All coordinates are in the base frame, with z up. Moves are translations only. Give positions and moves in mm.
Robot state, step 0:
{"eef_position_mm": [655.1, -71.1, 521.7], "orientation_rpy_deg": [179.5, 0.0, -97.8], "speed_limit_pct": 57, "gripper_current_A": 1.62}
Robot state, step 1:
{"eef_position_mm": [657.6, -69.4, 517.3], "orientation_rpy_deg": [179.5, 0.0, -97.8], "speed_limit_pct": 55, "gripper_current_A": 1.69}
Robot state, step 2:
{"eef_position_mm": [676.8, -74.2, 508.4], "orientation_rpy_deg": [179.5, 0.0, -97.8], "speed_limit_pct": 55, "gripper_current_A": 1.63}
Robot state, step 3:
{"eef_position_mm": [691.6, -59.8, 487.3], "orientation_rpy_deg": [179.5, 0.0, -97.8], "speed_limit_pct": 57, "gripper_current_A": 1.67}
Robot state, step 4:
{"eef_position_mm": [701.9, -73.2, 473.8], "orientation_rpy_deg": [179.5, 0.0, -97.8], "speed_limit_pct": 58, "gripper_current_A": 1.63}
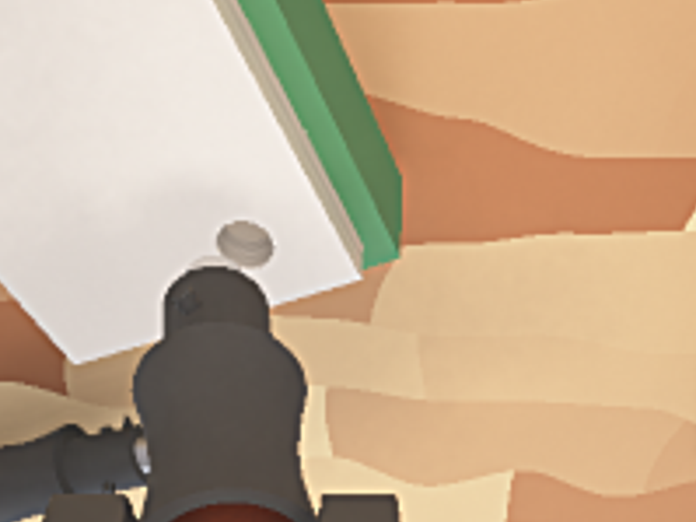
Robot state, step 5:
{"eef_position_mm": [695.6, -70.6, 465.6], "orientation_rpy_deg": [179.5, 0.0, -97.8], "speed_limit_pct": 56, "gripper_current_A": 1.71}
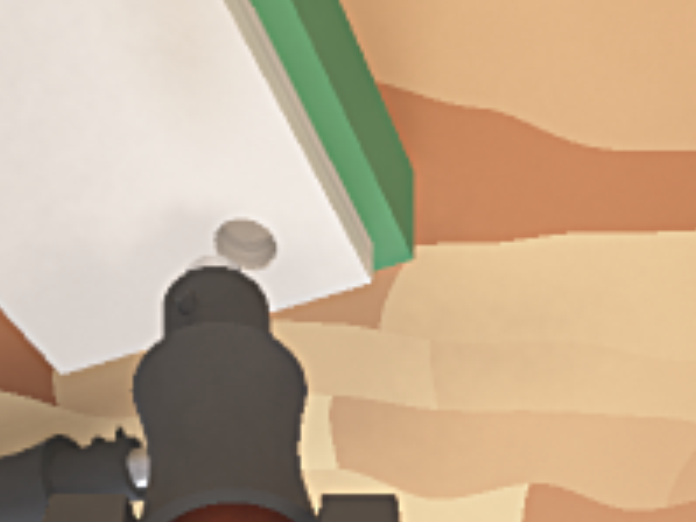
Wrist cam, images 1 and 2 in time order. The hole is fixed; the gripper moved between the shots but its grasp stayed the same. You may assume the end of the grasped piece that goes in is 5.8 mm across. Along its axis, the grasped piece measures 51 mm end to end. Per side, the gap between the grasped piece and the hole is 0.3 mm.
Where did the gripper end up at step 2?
[676.8, -74.2, 508.4]
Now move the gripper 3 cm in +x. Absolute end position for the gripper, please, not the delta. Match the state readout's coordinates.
[725.6, -70.6, 465.6]
